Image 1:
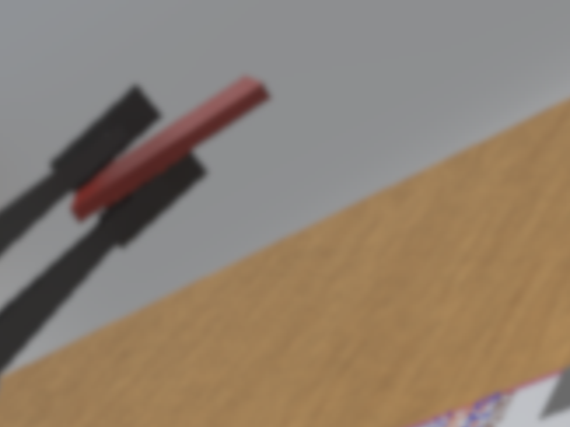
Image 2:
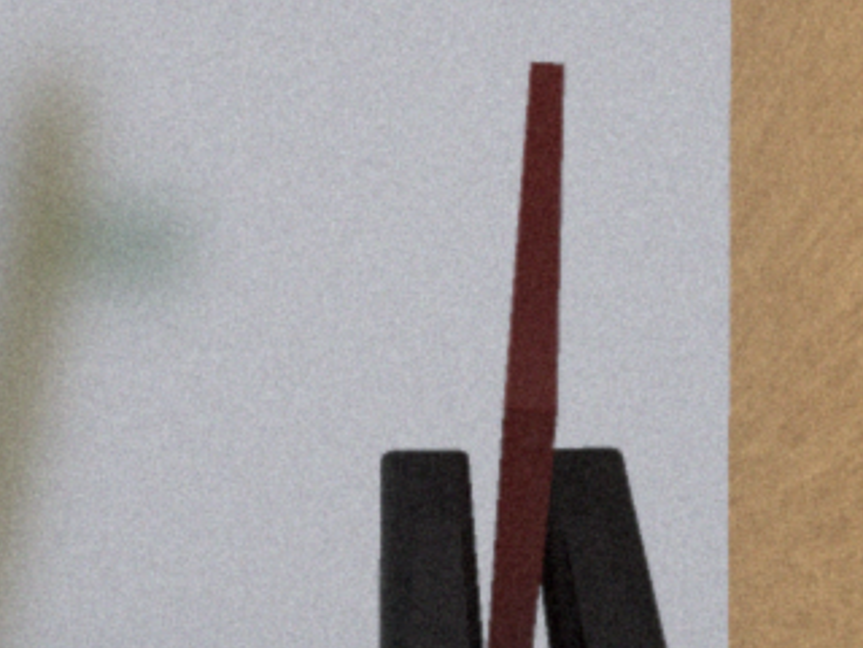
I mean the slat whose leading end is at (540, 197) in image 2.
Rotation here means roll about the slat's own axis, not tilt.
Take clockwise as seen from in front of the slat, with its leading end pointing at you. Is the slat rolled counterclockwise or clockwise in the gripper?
clockwise
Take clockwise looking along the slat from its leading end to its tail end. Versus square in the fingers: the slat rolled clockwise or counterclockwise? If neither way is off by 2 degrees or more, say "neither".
clockwise
